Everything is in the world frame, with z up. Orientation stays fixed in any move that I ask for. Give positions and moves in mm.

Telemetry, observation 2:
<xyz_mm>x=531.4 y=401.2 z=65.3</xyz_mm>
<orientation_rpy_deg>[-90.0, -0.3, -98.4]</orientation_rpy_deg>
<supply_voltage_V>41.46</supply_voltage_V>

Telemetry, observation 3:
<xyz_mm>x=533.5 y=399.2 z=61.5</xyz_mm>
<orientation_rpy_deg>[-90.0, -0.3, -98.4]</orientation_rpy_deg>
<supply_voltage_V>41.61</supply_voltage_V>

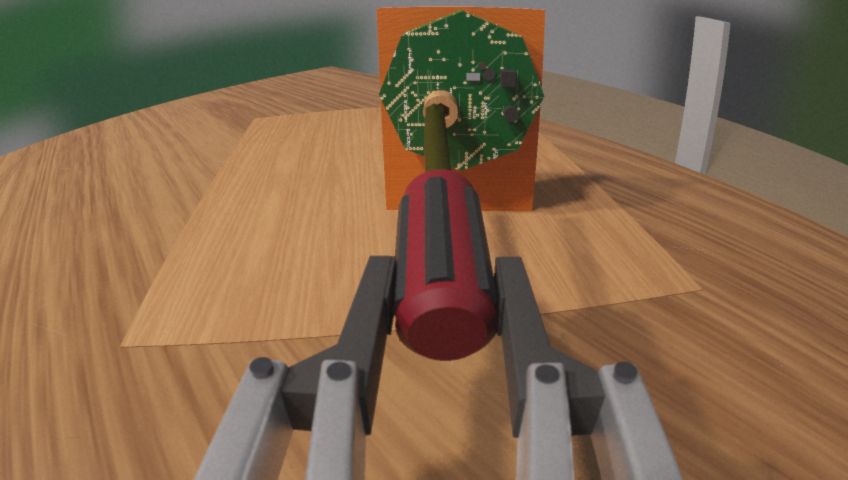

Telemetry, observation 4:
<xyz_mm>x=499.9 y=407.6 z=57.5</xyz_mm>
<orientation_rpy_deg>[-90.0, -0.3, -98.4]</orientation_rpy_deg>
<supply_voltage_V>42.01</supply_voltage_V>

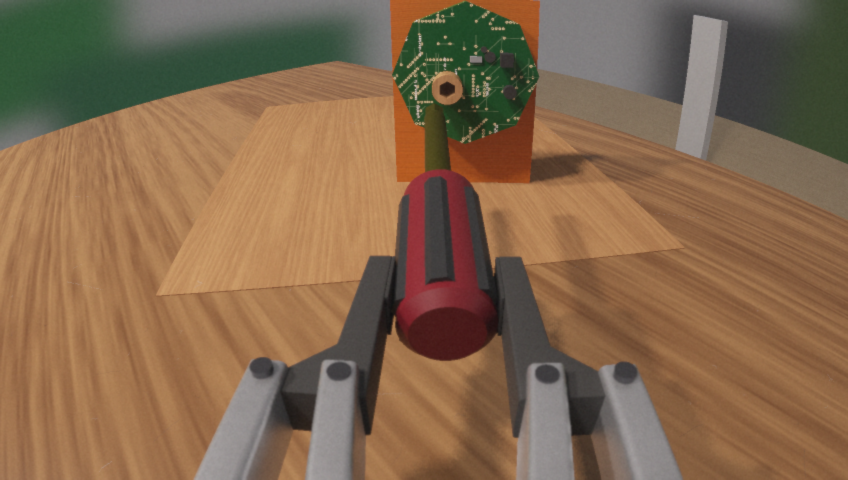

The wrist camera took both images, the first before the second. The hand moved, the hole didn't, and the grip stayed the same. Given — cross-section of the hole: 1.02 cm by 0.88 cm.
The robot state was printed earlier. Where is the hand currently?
x=499.9 y=407.6 z=57.5
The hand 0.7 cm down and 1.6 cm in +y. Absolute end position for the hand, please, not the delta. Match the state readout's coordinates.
x=499.9 y=423.6 z=50.5
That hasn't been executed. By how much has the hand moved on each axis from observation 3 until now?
x=-33.6 y=8.4 z=-4.0
